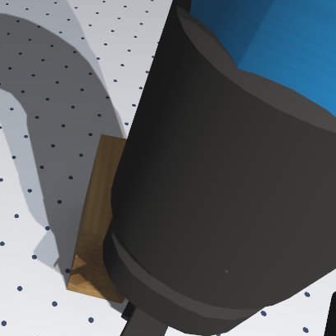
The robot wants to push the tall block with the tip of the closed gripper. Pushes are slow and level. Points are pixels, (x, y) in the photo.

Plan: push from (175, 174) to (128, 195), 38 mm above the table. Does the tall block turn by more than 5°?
Yes
